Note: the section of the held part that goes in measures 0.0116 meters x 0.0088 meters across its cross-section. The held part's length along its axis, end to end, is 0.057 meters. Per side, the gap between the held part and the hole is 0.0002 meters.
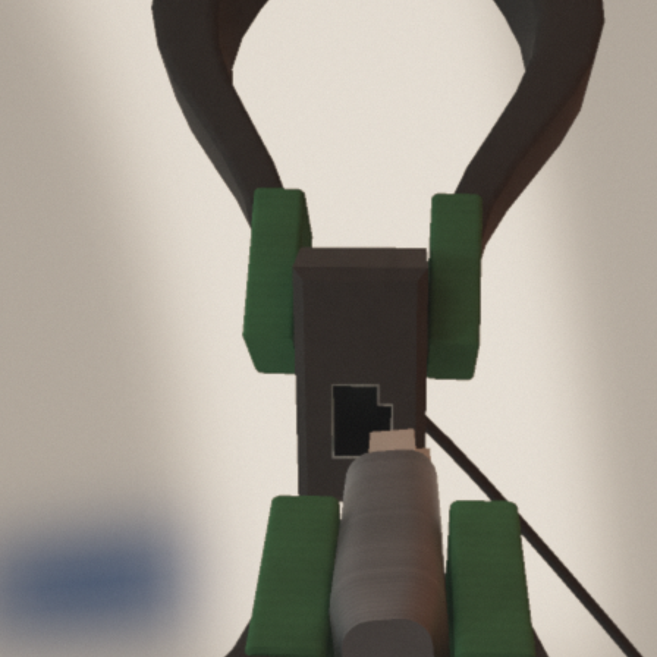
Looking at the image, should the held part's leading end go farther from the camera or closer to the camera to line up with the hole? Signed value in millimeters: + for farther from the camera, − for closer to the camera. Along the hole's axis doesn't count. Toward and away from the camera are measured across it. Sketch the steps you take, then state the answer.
Tip at (395,465), hole at (355,421)
Gap along the axis ≈ 8.9 mm
Pushed straight in, it lands at (396,443)
Its miss has a component of 18.9 px farther from the camera
Scale that way ≈ 5.8 px/mm
Offset = 18.9 / 5.8 = 3.3 mm
So: -3.3
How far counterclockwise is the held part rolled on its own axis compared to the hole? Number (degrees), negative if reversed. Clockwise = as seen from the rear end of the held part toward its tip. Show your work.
Across its tip, its midline runs from (367,467) to (424,462)
Matched to the hole, that would run from (367,464) to (424,465)
So it's rolled about 6° counterclockwise
So: 6
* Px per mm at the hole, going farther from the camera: 5.8
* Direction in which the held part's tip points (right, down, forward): [0.01, -0.31, 0.95]
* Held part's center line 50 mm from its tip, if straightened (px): (391,639)
